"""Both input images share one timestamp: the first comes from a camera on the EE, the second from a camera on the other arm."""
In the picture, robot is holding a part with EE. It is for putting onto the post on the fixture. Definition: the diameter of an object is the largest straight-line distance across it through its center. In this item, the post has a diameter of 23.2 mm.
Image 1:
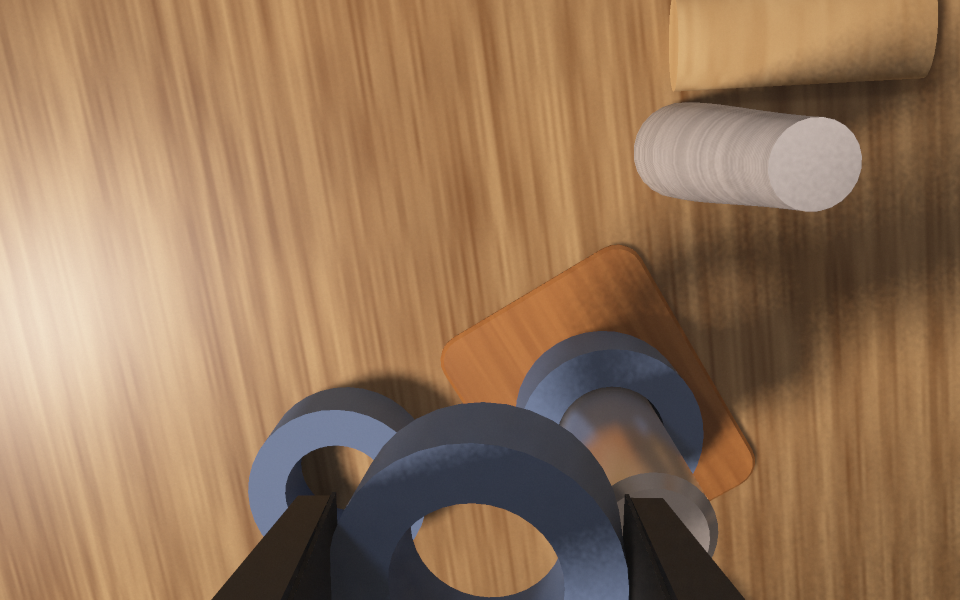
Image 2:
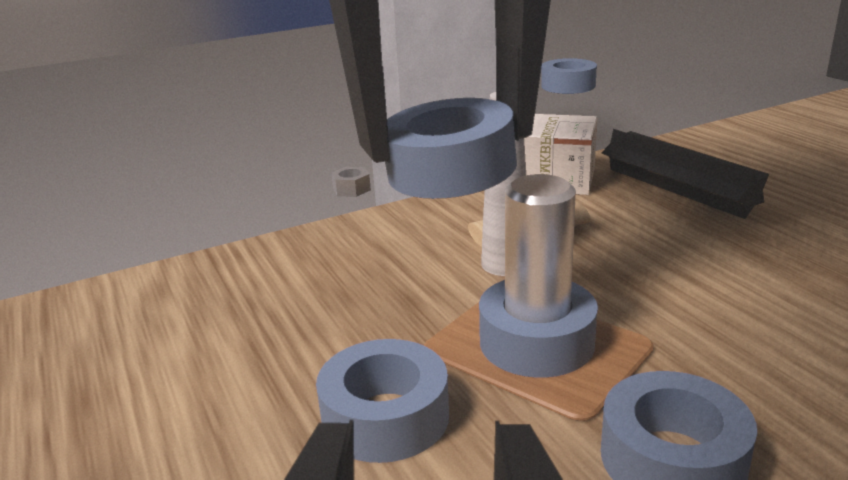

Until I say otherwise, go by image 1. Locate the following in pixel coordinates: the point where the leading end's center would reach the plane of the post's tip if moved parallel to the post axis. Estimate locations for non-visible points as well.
(486, 504)

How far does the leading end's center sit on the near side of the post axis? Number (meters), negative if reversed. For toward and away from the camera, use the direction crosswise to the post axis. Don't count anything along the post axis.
0.0129

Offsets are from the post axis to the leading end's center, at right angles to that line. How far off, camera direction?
12.9 mm too close to the camera.

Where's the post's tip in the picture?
(653, 541)

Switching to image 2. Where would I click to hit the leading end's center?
(452, 169)

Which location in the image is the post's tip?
(540, 185)

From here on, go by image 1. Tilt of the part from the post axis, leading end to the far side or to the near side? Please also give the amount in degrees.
Far side, 1.4°

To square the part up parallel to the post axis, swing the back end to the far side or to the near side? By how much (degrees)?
Far side, 1.4°

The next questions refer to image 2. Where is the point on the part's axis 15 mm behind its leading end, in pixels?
(446, 126)

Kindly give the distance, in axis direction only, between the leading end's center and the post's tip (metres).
0.0080 m

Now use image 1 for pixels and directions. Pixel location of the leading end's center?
(486, 527)

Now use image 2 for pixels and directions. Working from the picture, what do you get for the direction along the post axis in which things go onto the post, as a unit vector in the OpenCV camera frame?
[0.05, 0.89, 0.45]

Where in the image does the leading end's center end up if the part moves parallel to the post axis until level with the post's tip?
(452, 192)

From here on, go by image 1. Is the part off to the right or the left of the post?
It's off to the left.

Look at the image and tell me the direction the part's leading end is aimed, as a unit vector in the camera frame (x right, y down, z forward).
[0.10, -0.21, 0.97]

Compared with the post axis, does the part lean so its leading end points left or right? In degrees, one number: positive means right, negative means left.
5.5

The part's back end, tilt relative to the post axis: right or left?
Left

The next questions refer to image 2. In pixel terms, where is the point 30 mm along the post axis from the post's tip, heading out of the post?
(542, 96)

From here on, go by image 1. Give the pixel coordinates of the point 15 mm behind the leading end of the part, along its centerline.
(476, 578)
